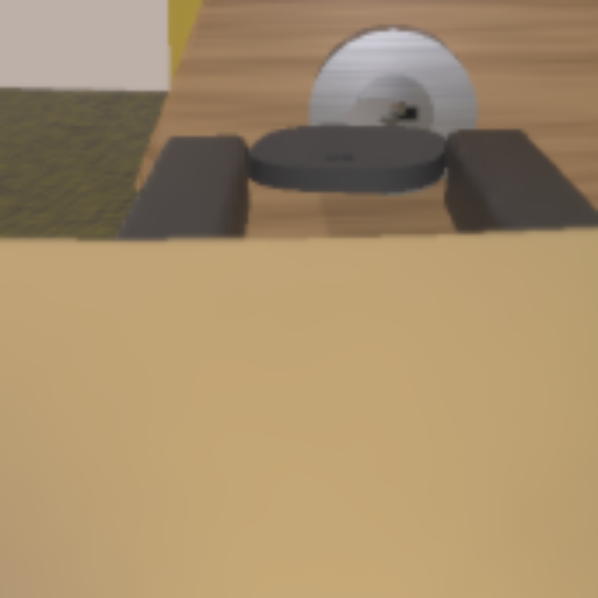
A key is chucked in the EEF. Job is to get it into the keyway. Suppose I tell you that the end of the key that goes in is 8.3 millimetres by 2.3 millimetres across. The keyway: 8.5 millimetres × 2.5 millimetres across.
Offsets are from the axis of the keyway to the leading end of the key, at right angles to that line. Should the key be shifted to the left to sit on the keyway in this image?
No

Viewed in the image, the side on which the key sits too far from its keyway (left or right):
Left

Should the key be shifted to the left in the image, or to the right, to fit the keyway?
It should be shifted to the right.

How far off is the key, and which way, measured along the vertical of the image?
1.9 mm toward the top

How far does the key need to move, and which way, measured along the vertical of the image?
1.9 mm toward the bottom

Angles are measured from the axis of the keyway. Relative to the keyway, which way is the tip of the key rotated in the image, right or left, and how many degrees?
Right, 8 degrees

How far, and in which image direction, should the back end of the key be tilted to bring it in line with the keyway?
8° to the right

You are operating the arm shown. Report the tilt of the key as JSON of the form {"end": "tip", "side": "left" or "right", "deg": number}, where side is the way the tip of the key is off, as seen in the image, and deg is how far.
{"end": "tip", "side": "right", "deg": 8}
